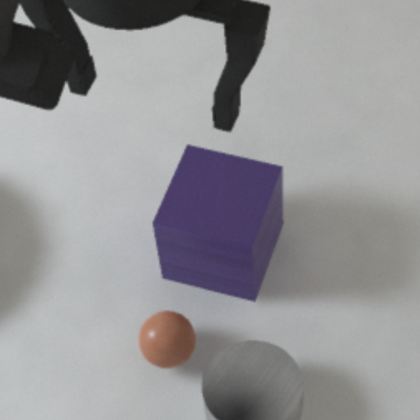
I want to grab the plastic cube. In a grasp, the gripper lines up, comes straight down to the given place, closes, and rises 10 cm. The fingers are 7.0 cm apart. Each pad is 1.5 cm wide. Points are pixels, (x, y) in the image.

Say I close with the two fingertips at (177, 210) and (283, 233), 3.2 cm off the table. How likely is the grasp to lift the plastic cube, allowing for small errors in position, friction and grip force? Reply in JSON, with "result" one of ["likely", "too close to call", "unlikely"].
{"result": "too close to call"}
